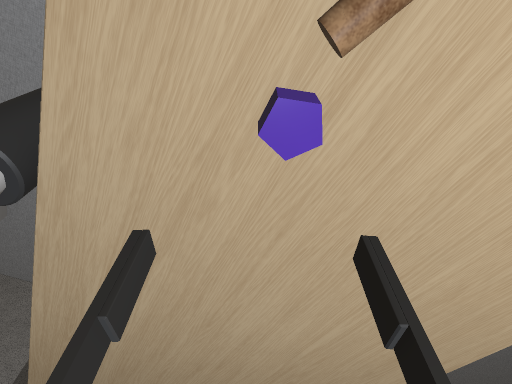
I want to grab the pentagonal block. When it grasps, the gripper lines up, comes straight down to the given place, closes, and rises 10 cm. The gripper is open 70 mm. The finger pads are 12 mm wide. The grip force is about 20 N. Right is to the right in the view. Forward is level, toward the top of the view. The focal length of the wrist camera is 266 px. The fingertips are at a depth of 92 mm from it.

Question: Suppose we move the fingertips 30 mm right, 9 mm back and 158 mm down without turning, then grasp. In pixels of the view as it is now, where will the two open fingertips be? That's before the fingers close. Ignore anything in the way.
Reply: (253, 112) and (335, 115)

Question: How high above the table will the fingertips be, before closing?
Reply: 18 mm

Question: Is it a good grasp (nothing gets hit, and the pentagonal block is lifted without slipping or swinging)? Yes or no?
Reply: Yes

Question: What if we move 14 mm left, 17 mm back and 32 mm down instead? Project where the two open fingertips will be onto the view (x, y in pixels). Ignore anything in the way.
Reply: (155, 218) and (300, 222)

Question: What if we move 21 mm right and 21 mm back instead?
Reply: (218, 279) and (398, 284)

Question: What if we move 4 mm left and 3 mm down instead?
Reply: (144, 235) and (342, 240)

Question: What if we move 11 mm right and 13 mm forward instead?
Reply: (179, 213) and (399, 219)

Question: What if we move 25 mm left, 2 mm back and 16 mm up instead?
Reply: (53, 283) and (287, 290)

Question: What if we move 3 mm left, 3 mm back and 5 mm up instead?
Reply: (141, 260) and (349, 265)

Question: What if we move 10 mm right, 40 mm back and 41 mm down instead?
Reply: (211, 238) and (336, 241)
